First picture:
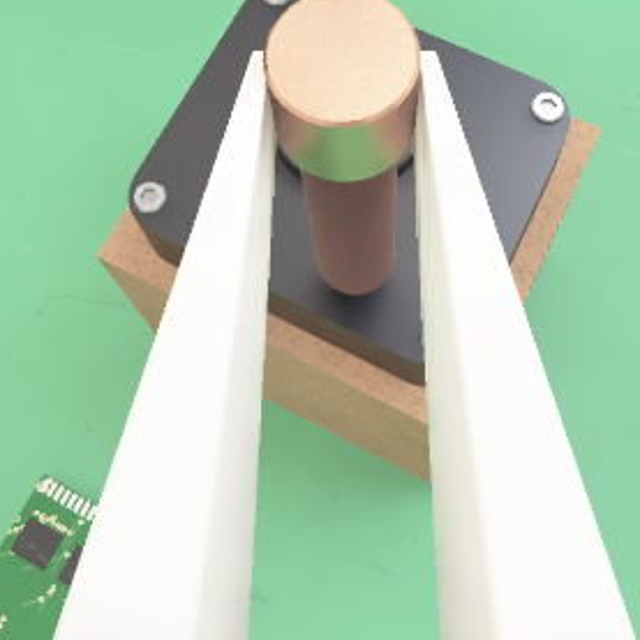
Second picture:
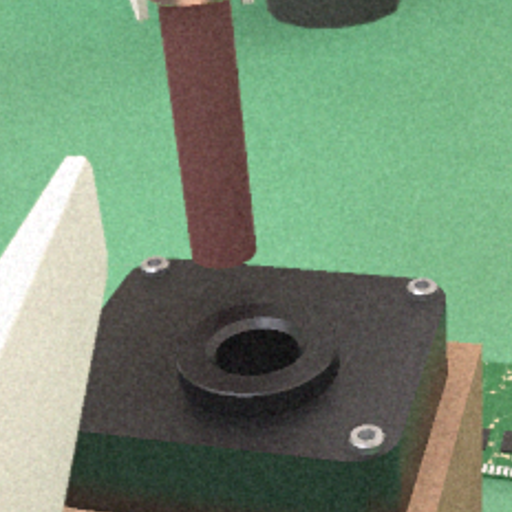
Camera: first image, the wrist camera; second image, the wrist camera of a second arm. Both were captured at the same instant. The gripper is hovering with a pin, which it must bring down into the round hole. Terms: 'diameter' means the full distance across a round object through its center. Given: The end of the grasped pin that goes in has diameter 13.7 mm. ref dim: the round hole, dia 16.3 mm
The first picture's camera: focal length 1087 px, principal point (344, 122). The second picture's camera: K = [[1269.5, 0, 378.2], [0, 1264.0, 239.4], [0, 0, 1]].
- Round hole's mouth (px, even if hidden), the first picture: (347, 108)
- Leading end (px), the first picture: (355, 256)
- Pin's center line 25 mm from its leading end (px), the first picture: (351, 205)
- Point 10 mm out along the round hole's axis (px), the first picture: (345, 84)
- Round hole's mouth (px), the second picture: (256, 345)
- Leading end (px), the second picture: (224, 251)
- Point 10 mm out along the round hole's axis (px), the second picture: (251, 301)
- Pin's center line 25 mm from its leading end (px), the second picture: (211, 144)
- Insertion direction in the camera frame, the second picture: [0.04, 0.87, 0.50]
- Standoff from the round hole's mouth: 3.9 mm
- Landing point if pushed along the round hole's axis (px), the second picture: (226, 267)
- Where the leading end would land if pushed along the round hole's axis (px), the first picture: (355, 263)
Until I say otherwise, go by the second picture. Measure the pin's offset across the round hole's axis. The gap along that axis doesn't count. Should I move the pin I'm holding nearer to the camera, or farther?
I should move it nearer.
